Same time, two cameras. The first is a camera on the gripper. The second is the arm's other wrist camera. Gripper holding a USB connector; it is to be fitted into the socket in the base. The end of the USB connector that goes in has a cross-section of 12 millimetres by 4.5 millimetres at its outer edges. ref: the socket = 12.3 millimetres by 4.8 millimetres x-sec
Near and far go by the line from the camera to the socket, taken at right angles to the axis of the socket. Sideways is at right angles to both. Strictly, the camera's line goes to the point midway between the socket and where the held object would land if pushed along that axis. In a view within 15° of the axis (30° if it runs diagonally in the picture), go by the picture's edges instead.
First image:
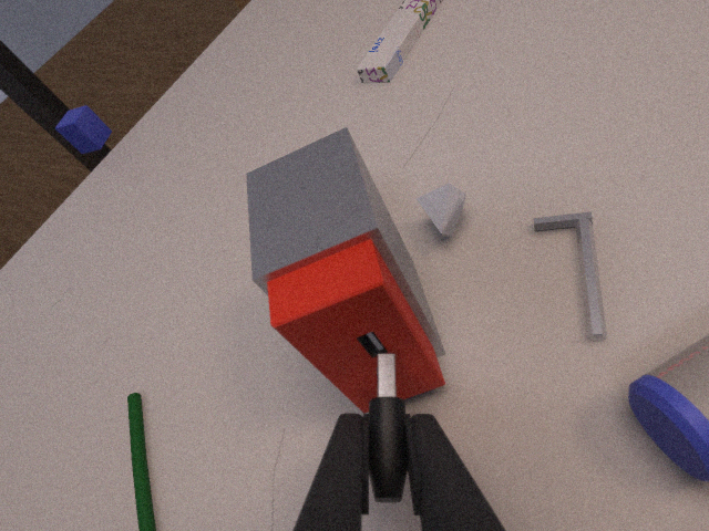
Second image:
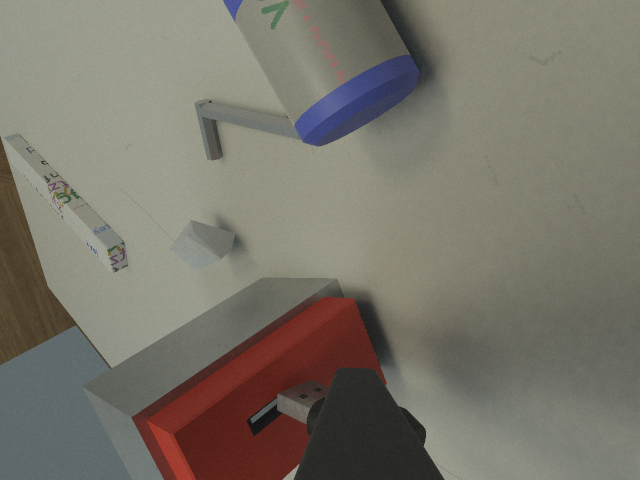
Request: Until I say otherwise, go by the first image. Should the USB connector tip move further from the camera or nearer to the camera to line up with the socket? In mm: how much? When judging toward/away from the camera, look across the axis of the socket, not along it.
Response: 7.0 mm nearer

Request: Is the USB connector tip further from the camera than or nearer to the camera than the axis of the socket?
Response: Further
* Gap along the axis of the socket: 1.5 mm
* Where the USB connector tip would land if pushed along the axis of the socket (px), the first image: x=384, y=356
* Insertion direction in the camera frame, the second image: [-0.62, 0.05, 0.78]
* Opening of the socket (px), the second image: x=269, y=412
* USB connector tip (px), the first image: x=385, y=361
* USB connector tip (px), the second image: x=293, y=394
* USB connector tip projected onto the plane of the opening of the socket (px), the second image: x=290, y=393

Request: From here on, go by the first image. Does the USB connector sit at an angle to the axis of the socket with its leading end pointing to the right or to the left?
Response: Right

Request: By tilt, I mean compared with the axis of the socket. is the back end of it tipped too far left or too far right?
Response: left
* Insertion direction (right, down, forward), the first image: [-0.18, -0.74, 0.65]
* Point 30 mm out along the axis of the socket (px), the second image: x=350, y=443
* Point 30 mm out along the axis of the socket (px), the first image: x=400, y=459

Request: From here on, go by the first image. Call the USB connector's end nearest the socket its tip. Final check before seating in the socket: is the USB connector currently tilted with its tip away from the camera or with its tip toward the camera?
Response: It is tilted with its tip 8.7° toward the camera.

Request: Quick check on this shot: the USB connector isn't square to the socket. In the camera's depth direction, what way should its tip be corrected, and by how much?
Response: Away from the camera, 8.7°

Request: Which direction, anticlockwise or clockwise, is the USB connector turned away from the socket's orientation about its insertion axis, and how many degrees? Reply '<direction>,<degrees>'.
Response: clockwise,19.8

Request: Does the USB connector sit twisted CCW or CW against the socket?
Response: It sits twisted 19.8° CW.
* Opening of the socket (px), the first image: x=372, y=345

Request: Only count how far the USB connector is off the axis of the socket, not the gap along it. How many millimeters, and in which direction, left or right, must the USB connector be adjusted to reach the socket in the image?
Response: 2.3 mm, left

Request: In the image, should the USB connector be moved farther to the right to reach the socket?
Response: No
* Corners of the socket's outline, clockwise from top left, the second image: x=246, y=420, x=284, y=390, x=291, y=406, x=254, y=436
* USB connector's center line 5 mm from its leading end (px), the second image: x=308, y=400

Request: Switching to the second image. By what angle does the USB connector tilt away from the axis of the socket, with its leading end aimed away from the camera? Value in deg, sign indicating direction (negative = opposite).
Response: -14.5

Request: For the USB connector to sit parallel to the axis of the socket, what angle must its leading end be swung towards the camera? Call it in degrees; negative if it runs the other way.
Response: -14.5

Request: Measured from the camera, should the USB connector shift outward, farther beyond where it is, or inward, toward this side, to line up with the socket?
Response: Inward

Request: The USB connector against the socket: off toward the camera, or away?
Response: away
